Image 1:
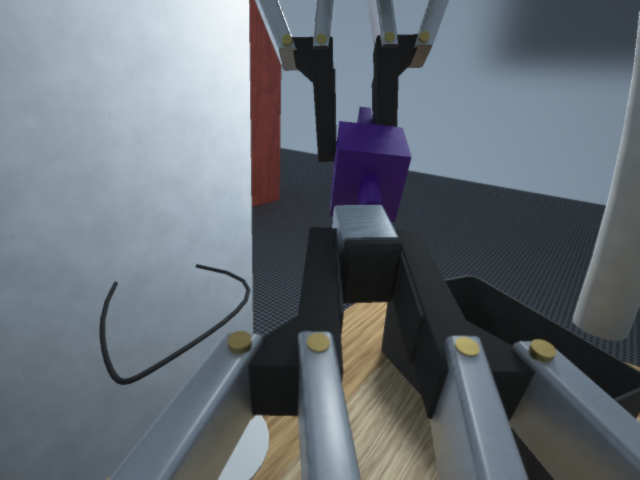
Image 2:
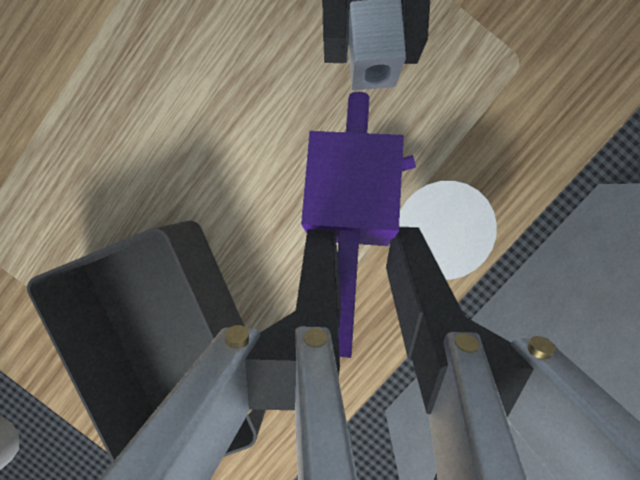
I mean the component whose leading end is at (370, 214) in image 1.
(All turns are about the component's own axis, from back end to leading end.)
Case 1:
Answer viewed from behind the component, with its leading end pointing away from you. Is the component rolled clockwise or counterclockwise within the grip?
counterclockwise
